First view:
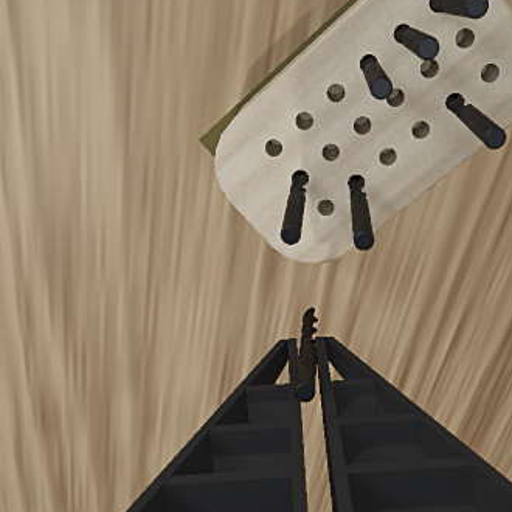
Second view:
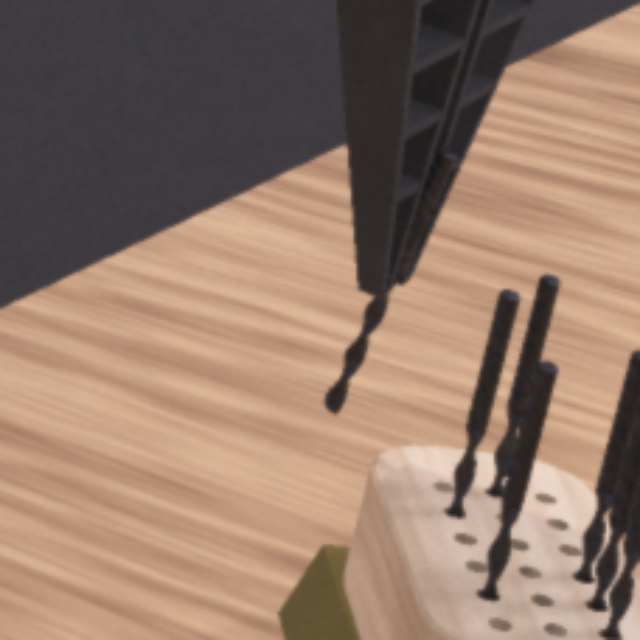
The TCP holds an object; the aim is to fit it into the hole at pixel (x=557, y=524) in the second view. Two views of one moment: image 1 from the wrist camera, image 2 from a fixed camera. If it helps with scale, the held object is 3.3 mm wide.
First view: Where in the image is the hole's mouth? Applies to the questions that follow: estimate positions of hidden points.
(304, 121)
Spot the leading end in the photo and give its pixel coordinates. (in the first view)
(310, 313)
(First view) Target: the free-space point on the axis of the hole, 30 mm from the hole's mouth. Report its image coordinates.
(297, 153)
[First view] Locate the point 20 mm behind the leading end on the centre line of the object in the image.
(308, 339)
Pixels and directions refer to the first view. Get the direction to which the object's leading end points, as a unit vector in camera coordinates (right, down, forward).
[0.03, -0.23, 0.97]
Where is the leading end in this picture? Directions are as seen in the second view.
(330, 408)
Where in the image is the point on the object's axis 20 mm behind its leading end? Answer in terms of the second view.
(378, 304)
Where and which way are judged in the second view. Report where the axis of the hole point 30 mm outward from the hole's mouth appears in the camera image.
(604, 346)
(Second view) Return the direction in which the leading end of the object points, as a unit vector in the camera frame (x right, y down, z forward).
[-0.40, 0.87, 0.29]
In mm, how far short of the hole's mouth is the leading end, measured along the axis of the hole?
2.7 mm
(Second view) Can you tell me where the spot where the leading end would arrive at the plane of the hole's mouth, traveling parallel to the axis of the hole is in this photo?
(326, 423)
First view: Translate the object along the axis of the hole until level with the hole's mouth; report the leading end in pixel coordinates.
(311, 308)
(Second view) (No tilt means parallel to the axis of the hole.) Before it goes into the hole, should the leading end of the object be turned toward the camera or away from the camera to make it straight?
toward
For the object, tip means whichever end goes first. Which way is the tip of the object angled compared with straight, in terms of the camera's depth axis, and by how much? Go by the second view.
Away from the camera, 5°
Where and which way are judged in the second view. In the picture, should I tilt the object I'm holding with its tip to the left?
No
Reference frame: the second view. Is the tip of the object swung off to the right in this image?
No.
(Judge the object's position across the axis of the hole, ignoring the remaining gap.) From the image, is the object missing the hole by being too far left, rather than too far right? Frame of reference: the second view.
Yes
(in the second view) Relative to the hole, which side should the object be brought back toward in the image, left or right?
Right
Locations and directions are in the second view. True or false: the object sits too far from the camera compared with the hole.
True
